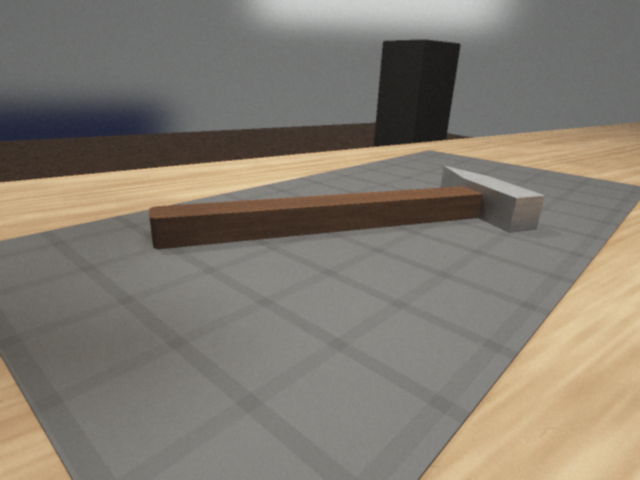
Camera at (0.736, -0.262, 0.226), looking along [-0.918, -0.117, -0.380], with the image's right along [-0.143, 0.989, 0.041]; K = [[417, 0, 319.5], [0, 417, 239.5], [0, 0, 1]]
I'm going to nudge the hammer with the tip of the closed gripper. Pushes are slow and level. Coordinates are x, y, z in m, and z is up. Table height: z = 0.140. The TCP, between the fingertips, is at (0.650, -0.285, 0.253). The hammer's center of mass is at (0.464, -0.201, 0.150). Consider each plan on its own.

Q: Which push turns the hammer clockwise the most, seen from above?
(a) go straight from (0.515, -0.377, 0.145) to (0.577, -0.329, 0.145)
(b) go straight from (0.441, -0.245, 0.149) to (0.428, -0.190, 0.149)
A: (b)

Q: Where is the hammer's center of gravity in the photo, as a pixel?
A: (468, 199)

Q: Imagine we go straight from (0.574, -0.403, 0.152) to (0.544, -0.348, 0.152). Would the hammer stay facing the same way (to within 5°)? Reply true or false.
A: true
